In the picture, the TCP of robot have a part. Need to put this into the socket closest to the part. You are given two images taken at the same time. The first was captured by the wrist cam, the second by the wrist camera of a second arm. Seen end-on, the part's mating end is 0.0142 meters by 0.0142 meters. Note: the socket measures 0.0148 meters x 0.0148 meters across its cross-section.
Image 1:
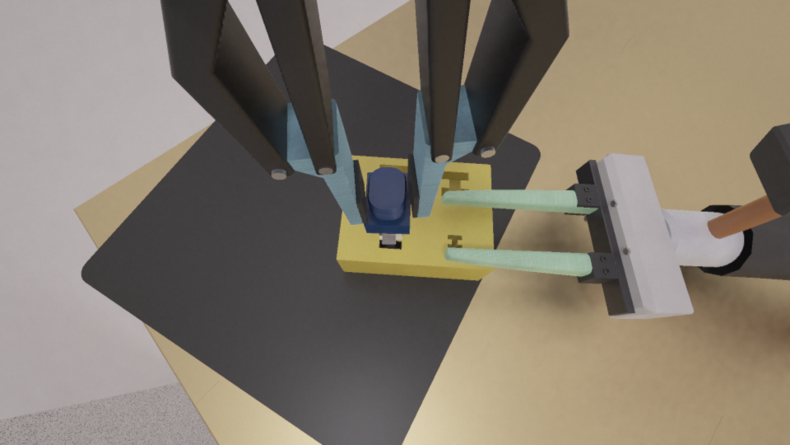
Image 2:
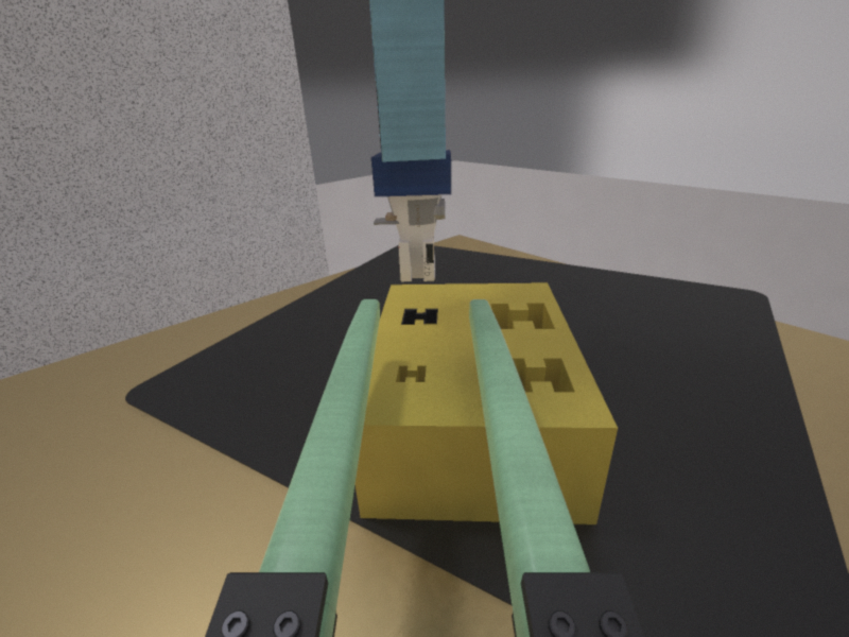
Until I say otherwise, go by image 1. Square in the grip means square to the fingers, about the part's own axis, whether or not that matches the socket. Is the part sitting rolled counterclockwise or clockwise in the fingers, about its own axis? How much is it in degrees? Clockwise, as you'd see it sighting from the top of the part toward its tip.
clockwise, 8°
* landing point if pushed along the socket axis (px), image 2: [420, 316]
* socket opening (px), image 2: [420, 316]
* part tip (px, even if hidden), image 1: [391, 228]
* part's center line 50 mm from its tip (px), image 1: [388, 198]
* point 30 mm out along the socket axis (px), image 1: [391, 224]
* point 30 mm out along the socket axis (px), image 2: [417, 253]
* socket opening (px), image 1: [391, 237]
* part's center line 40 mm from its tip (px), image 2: [414, 180]
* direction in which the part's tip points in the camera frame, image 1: [0.02, 0.33, 0.94]
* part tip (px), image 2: [418, 275]
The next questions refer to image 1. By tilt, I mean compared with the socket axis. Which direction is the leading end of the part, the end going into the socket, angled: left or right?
right
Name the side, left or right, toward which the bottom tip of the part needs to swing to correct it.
left
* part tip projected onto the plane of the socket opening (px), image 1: [391, 237]
